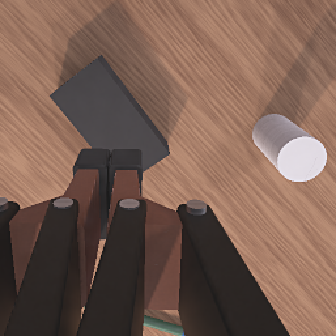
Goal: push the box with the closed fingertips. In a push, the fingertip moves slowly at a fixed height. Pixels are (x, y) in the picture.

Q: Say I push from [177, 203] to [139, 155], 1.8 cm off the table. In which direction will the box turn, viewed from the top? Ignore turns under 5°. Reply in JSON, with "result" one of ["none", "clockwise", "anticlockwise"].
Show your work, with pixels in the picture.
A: In the picture, it goes mostly up.
The center of mass is at [112, 120].
The push's line passes through the center of mass.
Pushing up, through the center of mass, slides it with almost no turn.
Answer: {"result": "none"}
